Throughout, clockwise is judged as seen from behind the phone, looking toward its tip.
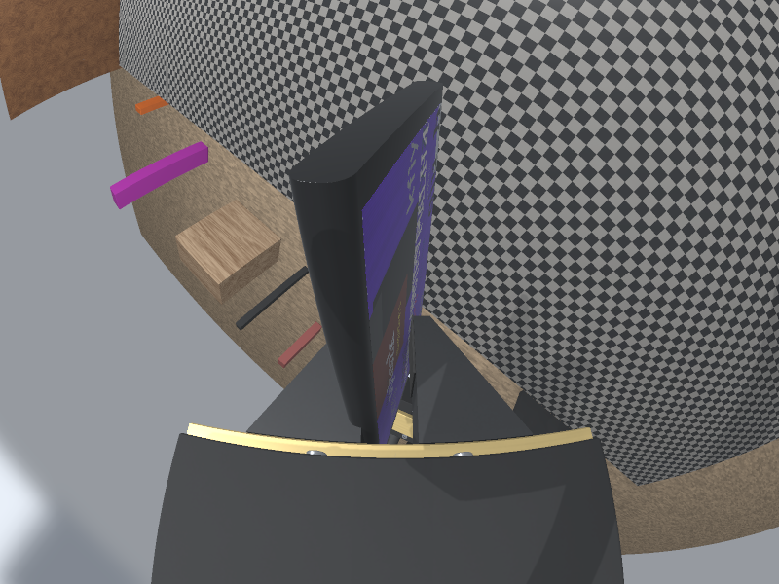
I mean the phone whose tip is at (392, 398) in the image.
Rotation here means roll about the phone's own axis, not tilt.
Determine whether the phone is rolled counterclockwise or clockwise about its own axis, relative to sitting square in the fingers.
Clockwise

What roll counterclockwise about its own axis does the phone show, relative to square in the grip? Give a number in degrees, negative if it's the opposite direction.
-16
